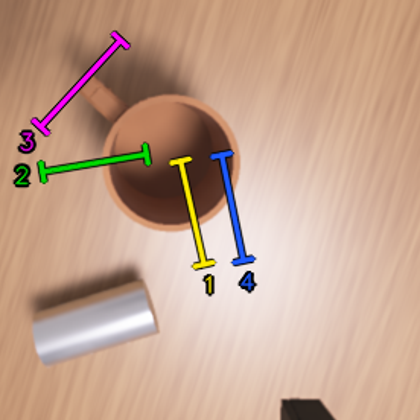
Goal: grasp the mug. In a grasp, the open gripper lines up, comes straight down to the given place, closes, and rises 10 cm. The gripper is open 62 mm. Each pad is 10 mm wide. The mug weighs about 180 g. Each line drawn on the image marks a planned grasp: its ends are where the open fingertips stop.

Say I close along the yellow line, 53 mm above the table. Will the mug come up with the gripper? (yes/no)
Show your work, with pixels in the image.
Open fingertips: [180, 160] and [204, 264]
Way in: clear.
The fingers overlap it by 26 mm from their tips.
Width at the pads: 4 mm
Once gripped, the pads press on it head-on.
Weight: about 180 g
Center of mass: [158, 148], 40 mm horizontally from the middle of where it's gripped
The pads can hold that.
Answer: yes
